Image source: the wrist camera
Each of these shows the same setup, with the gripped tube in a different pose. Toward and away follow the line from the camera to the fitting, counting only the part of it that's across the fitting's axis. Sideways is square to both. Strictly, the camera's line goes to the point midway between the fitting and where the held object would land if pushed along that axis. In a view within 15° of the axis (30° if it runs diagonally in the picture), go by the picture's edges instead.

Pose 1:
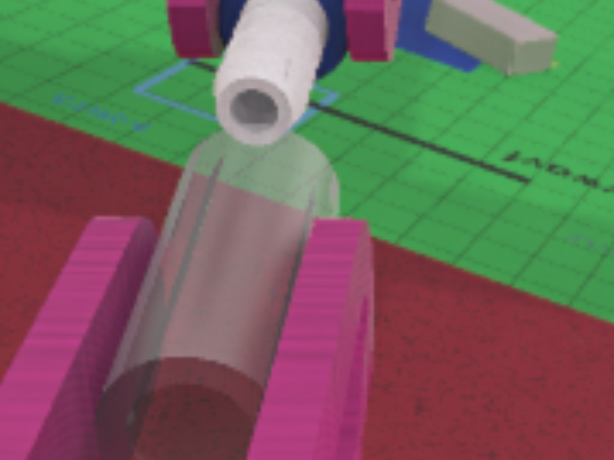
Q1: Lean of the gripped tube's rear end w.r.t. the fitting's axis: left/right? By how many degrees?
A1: 0.8 degrees right

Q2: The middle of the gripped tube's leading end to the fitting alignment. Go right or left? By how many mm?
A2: 3.3 mm left

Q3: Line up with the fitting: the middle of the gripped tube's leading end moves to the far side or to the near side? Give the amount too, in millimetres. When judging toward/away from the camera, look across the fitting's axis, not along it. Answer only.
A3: 2.1 mm to the near side

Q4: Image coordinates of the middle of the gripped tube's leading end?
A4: [261, 192]

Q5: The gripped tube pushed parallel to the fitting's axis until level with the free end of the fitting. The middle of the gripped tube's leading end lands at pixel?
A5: [278, 139]

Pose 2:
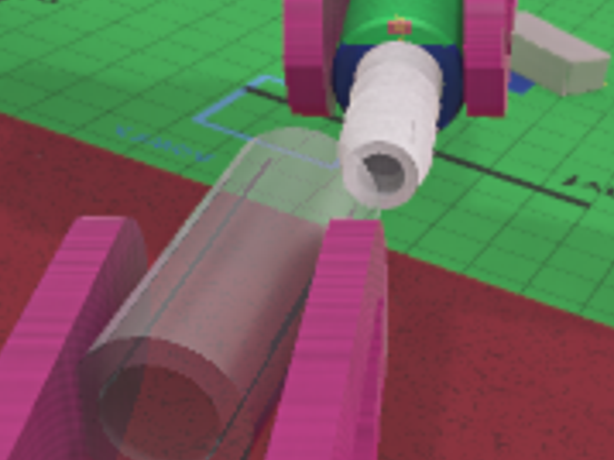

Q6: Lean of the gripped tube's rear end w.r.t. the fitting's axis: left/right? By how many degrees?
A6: 9.5 degrees left

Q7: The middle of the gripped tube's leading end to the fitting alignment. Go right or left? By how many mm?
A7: 6.9 mm right

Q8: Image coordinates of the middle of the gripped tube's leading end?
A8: [304, 197]

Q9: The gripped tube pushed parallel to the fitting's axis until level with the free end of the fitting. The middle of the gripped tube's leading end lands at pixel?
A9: [312, 169]

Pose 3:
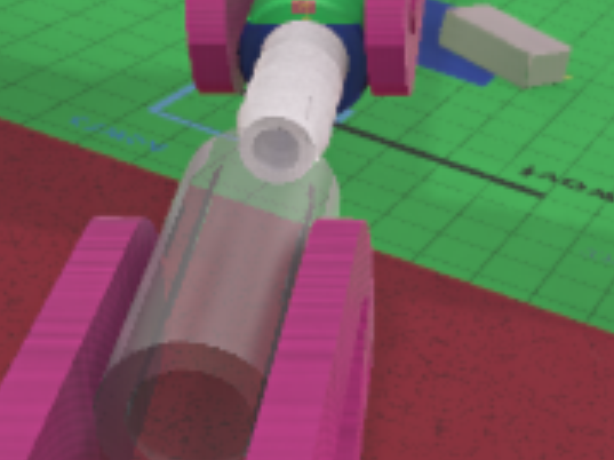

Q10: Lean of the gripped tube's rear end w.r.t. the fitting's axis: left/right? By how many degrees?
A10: 0.0 degrees

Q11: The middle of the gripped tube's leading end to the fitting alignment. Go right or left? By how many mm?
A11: 0.0 mm

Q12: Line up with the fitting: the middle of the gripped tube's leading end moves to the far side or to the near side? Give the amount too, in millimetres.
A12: 0.0 mm

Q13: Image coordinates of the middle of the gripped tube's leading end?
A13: [262, 196]

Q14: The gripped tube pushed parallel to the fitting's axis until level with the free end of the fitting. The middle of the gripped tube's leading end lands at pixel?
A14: [276, 150]

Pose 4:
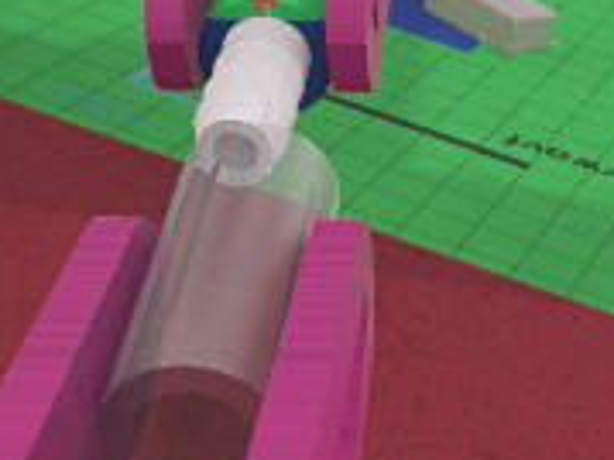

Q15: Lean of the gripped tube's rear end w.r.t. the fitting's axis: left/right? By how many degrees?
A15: 0.7 degrees right

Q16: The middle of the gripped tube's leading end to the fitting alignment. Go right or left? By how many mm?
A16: 3.6 mm left

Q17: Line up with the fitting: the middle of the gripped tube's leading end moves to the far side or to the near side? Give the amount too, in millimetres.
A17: 1.5 mm to the far side

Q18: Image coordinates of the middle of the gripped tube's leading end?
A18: [261, 189]

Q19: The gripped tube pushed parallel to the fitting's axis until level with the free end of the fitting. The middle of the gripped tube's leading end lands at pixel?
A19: [272, 152]

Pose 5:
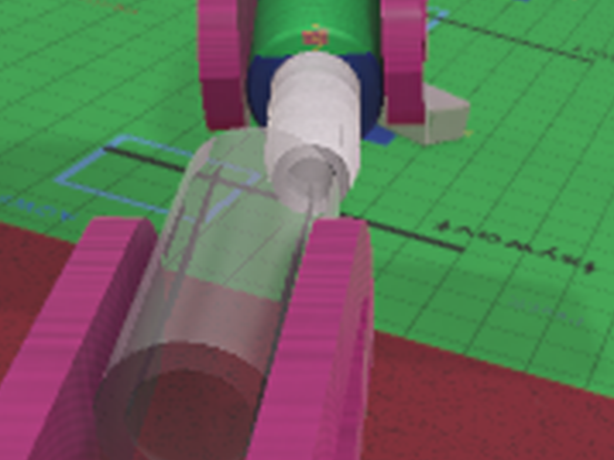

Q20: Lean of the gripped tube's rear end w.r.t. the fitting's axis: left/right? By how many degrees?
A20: 5.5 degrees left

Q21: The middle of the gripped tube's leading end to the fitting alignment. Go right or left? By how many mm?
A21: 4.7 mm right

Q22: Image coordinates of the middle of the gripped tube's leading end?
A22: [262, 196]

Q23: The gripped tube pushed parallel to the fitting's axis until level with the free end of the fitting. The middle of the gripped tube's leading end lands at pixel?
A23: [263, 181]

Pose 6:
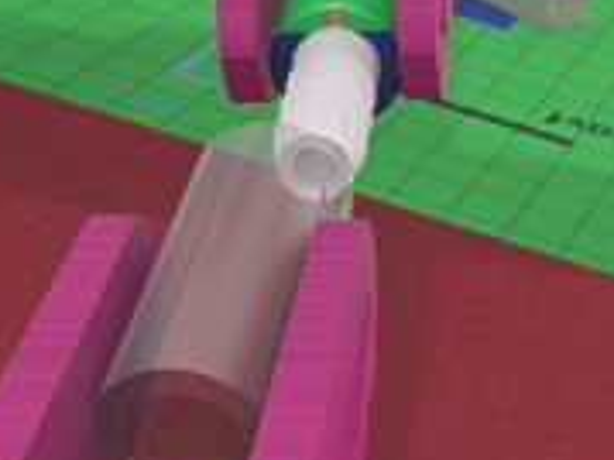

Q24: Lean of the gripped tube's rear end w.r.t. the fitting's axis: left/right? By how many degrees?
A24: 2.9 degrees left

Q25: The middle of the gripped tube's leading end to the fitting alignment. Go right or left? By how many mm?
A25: 3.4 mm right

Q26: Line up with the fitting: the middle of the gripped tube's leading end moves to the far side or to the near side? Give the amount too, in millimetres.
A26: 2.2 mm to the far side

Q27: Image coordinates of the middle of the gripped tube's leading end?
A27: [274, 188]

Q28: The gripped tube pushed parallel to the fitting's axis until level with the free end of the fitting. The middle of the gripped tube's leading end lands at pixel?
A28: [286, 142]

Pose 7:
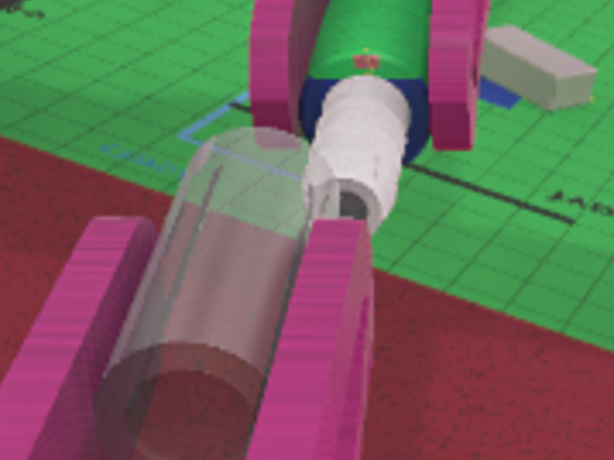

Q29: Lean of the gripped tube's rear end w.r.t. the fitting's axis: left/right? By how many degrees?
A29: 0.0 degrees

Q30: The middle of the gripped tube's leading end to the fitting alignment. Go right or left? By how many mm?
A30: 8.3 mm right

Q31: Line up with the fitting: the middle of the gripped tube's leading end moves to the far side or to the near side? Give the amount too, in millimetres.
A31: 2.0 mm to the far side

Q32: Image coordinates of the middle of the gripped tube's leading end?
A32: [262, 196]

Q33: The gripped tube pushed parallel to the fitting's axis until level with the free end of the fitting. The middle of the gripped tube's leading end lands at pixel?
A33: [269, 173]

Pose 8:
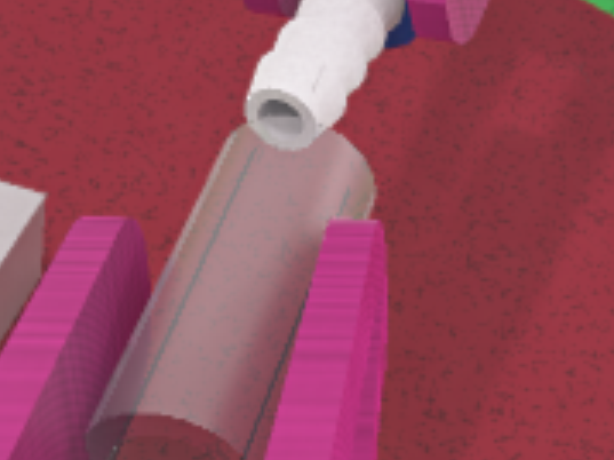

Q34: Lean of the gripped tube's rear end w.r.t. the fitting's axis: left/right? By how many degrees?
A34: 5.6 degrees right

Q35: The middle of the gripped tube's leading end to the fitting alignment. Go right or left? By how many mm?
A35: 4.5 mm left

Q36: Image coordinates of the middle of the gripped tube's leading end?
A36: [298, 176]

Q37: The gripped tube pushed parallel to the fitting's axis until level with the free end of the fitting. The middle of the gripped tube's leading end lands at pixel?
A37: [328, 128]
